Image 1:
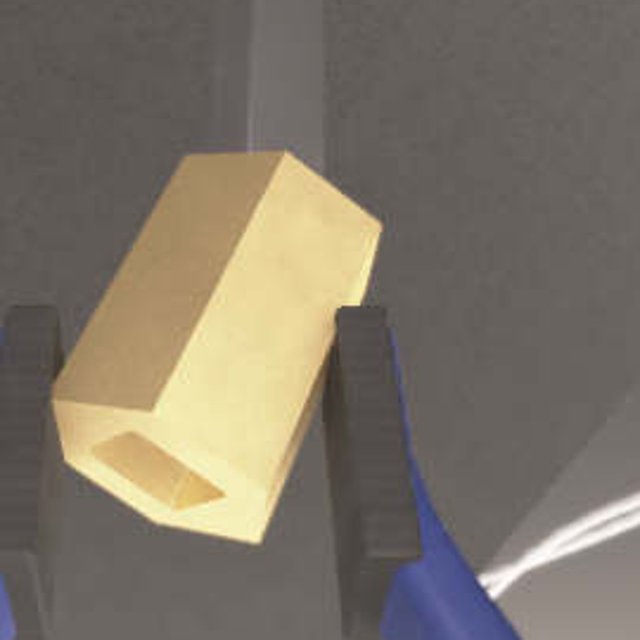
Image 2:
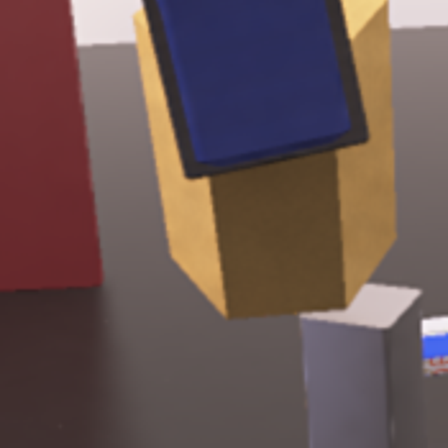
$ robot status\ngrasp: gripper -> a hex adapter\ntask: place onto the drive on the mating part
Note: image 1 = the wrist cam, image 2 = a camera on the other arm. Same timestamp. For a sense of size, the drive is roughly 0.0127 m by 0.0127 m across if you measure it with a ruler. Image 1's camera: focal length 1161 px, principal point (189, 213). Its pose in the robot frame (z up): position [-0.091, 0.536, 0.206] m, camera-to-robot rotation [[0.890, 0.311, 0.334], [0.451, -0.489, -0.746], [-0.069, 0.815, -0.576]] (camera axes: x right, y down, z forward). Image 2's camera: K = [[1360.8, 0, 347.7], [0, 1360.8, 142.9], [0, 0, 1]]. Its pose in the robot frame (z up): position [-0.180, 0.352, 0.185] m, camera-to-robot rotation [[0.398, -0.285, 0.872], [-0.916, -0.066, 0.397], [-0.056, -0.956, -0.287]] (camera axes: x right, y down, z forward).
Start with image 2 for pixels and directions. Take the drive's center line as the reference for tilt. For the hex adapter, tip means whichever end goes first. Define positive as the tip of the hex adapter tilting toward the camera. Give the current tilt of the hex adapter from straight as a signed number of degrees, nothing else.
-20

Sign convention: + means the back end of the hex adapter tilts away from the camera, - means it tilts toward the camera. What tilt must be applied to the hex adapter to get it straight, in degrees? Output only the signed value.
+20

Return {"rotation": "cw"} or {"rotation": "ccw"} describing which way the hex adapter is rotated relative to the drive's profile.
{"rotation": "cw"}

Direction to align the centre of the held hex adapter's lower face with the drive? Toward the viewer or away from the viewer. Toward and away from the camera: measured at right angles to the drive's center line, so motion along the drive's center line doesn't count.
toward
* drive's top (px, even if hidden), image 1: (262, 214)
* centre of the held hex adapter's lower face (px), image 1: (277, 222)
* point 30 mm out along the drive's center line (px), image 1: (254, 413)
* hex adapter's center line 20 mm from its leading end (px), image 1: (215, 348)
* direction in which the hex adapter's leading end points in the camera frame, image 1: [0.41, -0.74, 0.54]
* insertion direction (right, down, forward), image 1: [0.07, -0.81, 0.58]
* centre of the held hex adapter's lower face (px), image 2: (284, 248)
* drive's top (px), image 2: (361, 303)
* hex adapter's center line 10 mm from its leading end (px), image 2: (278, 189)
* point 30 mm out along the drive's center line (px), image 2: (348, 83)
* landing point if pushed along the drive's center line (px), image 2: (288, 303)
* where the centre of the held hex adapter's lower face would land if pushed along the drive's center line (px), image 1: (279, 173)

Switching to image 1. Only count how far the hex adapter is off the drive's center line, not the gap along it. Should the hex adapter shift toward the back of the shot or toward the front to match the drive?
Toward the back

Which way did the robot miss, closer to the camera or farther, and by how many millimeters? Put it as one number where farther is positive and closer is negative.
-9.6 mm
